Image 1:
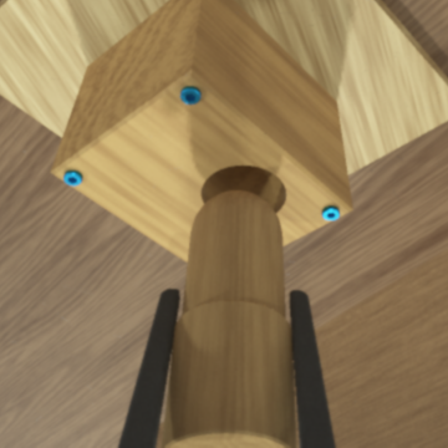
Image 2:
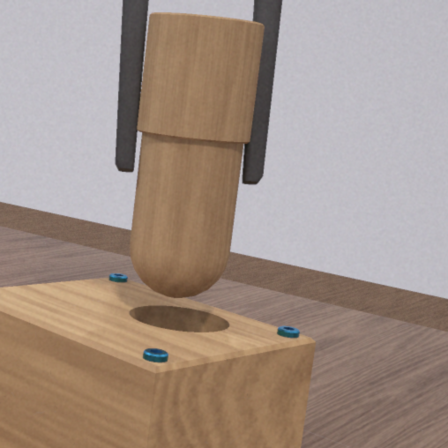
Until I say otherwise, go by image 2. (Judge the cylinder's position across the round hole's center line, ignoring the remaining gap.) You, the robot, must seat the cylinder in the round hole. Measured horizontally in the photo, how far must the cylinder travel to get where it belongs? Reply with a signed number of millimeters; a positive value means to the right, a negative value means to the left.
+2 mm
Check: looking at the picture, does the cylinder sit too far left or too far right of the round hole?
Too far left
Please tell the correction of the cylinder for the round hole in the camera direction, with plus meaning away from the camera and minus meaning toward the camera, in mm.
-3 mm
